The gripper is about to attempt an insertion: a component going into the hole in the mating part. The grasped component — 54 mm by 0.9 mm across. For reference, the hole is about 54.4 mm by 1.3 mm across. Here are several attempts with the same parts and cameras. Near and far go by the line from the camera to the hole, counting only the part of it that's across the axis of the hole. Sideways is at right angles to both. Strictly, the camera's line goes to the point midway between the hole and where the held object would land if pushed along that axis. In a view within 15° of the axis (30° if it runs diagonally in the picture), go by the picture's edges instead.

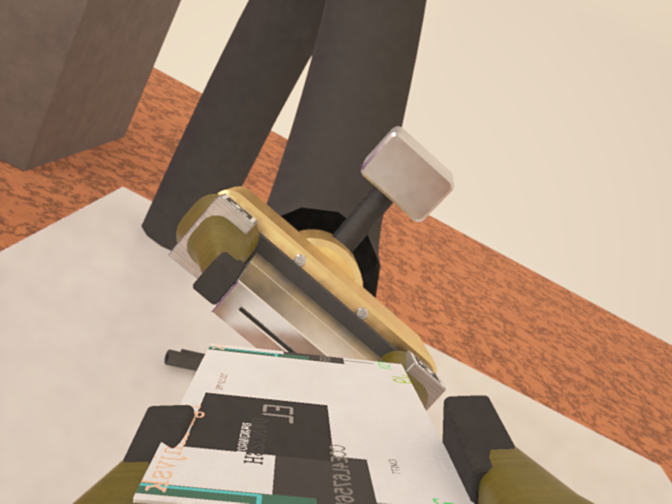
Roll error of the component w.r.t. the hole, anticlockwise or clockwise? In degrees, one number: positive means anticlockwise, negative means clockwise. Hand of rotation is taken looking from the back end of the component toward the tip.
33.9

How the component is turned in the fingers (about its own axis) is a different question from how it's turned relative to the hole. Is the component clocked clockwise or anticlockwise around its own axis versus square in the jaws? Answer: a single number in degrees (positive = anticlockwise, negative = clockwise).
-8.6

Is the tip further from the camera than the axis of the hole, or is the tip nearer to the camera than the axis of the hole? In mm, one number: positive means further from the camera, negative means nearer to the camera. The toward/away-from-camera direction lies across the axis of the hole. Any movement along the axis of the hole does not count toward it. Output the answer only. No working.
-7

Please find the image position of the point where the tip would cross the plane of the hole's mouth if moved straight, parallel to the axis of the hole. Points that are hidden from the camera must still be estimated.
[307, 345]

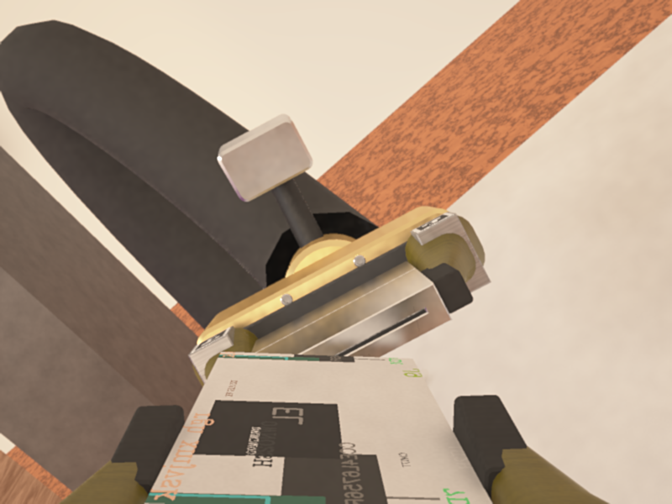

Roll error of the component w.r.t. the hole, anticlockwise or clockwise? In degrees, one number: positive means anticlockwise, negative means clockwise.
-30.6

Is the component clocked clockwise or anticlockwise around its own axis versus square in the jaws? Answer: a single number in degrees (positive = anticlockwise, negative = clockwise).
-3.9

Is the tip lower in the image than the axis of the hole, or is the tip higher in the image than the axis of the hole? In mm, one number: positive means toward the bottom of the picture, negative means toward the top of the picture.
-2

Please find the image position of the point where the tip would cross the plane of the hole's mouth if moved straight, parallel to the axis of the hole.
[317, 348]

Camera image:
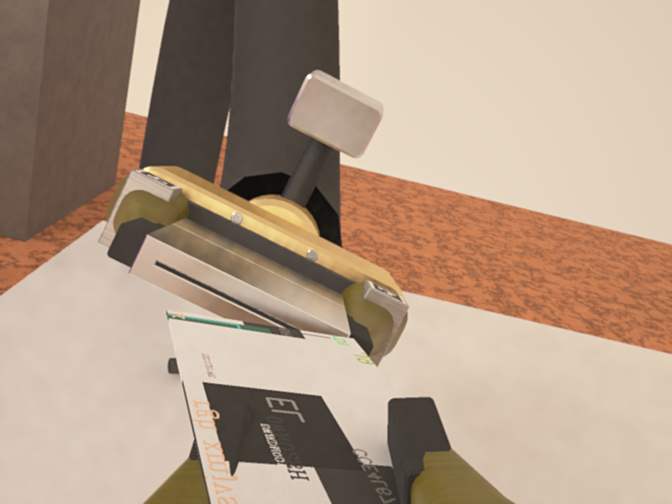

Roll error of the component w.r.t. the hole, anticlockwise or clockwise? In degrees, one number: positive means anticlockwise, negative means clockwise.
11.3

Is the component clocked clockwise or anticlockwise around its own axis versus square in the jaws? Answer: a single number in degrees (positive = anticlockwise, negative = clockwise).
-18.3

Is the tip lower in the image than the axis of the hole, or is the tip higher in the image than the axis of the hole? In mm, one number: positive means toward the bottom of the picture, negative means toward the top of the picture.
4

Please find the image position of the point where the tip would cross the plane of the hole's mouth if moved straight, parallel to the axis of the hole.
[267, 316]

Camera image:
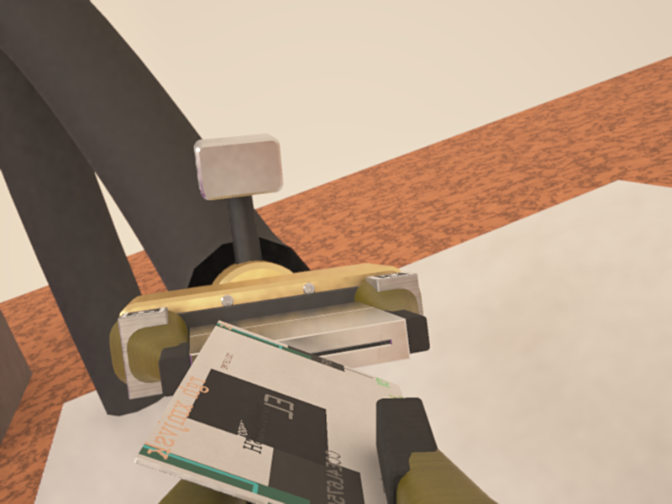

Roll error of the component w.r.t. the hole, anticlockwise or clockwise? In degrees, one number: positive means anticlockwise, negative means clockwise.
-27.5

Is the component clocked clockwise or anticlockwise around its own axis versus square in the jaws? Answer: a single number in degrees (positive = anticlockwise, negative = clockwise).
-22.1

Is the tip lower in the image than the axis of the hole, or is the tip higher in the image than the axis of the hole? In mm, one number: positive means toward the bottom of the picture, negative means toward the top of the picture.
-3

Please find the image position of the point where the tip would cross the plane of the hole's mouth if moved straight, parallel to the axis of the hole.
[302, 348]

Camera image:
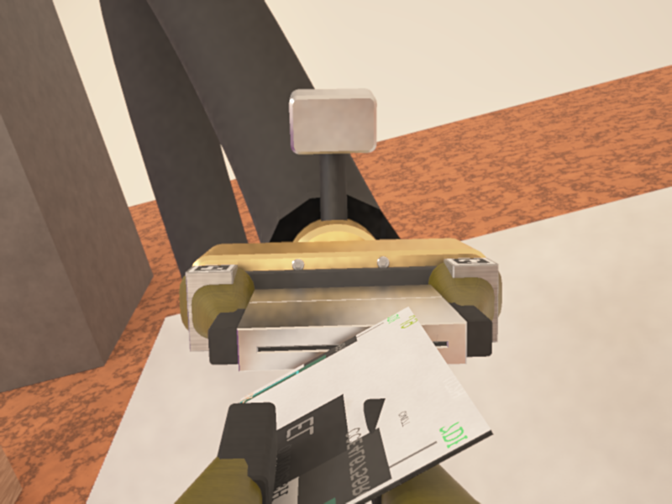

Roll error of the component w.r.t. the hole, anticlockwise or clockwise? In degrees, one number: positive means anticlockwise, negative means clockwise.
27.8

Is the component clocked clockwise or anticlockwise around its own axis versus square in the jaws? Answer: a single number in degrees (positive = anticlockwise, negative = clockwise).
27.8

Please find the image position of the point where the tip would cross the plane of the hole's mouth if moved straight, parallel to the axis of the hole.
[324, 351]

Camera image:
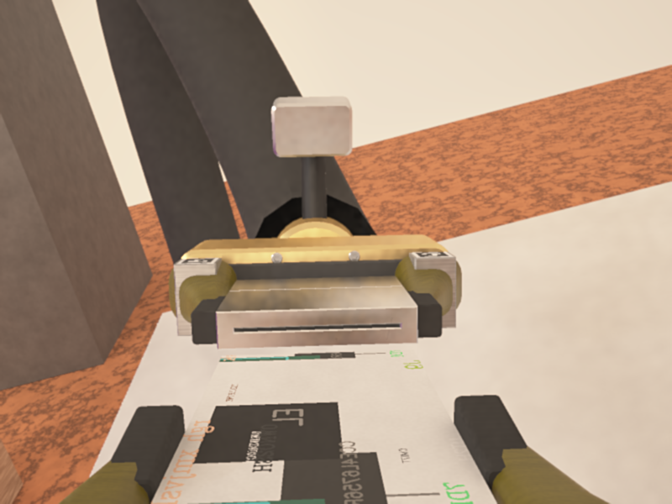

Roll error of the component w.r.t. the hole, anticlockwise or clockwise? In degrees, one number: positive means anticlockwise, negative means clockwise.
0.0

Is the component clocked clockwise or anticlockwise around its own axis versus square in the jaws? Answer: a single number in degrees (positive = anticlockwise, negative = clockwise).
0.0

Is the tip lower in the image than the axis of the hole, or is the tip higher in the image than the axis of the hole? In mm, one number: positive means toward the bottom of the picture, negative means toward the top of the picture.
0

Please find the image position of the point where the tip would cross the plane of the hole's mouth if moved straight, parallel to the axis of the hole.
[317, 328]

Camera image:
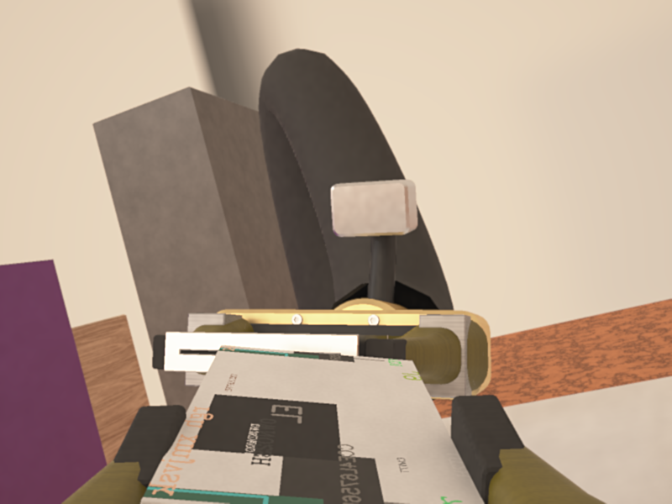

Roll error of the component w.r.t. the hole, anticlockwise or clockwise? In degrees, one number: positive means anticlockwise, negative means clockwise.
-6.8

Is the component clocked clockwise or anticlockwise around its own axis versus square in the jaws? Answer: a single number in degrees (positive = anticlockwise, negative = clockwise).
-6.8

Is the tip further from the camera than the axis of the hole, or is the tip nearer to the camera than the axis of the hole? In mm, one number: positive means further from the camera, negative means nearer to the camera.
-24

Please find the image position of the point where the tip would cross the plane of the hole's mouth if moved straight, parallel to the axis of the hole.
[330, 353]

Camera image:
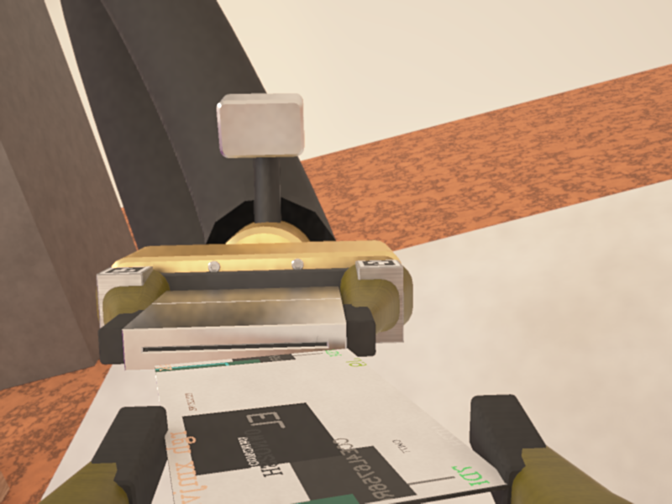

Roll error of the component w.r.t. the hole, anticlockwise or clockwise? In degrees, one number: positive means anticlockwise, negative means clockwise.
-1.3

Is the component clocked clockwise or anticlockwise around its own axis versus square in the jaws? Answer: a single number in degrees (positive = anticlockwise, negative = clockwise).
-1.3

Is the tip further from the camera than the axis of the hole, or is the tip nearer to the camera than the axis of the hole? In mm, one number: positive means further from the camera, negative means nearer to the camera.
-3

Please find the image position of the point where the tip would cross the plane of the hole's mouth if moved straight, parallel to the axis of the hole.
[258, 346]
